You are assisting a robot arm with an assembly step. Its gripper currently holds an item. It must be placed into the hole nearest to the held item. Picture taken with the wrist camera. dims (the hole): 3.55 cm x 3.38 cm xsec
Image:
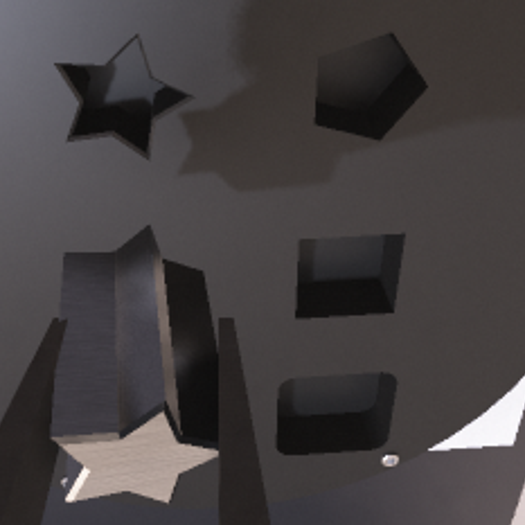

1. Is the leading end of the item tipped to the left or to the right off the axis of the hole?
Left
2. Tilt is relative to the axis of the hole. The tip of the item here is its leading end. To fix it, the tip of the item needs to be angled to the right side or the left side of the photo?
It needs to be angled to the right side.
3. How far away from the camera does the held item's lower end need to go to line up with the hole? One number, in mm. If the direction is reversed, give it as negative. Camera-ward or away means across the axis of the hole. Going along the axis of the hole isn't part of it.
-20.6
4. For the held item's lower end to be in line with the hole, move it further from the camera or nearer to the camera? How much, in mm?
20.6 mm nearer
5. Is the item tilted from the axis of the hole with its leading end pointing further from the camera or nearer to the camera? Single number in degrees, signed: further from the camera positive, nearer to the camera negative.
-4.2
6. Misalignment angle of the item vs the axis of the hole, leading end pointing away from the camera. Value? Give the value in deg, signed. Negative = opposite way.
-4.2
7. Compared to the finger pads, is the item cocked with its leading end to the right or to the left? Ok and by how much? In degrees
8.5 degrees left
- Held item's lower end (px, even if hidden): (130, 275)
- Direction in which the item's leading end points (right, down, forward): [-0.15, -0.54, 0.83]
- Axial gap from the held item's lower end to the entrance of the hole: 46.4 mm
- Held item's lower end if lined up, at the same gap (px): (104, 197)
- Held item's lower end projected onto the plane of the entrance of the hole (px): (140, 167)
